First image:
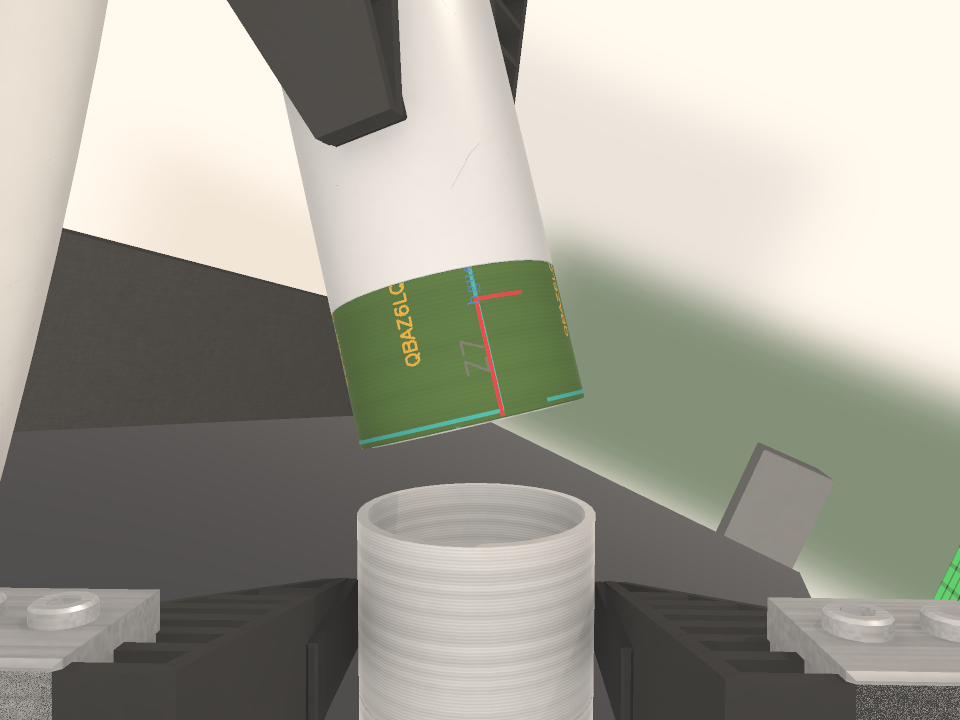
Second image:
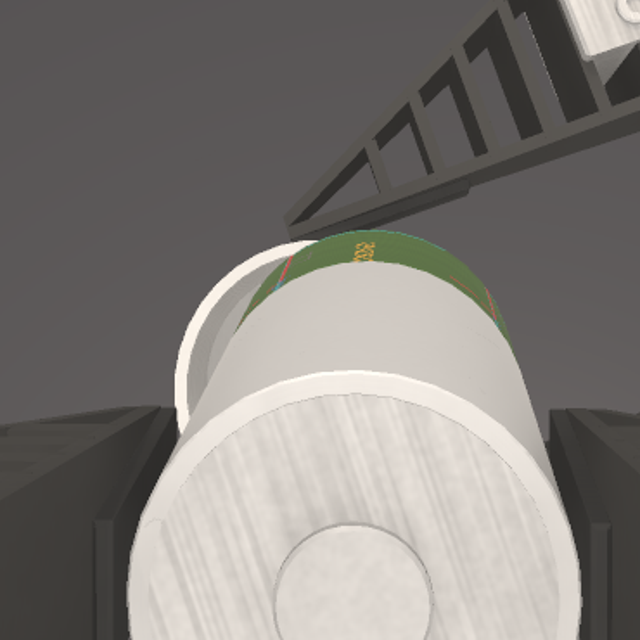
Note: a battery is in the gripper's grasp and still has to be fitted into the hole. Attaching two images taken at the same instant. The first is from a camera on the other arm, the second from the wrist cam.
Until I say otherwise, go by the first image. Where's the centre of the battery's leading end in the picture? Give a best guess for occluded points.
(473, 424)
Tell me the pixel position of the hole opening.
(476, 510)
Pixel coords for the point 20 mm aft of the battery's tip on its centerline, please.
(443, 291)
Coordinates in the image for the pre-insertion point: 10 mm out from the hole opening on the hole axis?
(476, 446)
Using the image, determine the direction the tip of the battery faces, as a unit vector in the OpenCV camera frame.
[0.22, 0.97, -0.06]
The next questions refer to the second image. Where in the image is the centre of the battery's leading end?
(372, 368)
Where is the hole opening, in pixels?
(317, 384)
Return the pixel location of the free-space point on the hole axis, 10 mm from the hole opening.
(316, 386)
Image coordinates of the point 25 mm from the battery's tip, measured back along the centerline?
(367, 437)
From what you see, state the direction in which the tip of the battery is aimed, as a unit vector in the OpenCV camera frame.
[0.02, -0.01, 1.00]
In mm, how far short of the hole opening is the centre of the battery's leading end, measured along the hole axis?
14.6 mm
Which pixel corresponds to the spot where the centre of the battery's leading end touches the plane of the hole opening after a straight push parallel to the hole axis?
(370, 367)
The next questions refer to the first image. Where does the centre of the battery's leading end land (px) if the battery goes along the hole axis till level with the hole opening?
(473, 523)
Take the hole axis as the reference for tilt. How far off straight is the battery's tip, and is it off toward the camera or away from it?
8°, toward the camera
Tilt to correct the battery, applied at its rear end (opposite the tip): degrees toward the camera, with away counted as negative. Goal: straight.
8°
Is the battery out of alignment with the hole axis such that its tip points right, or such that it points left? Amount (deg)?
13° right
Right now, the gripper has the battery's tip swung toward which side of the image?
Right
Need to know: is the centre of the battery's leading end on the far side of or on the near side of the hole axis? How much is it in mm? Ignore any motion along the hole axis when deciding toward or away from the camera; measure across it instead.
7.0 mm to the near side
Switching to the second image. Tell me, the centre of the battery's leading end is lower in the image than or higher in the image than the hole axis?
Higher
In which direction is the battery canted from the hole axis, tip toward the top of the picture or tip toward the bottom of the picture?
Up
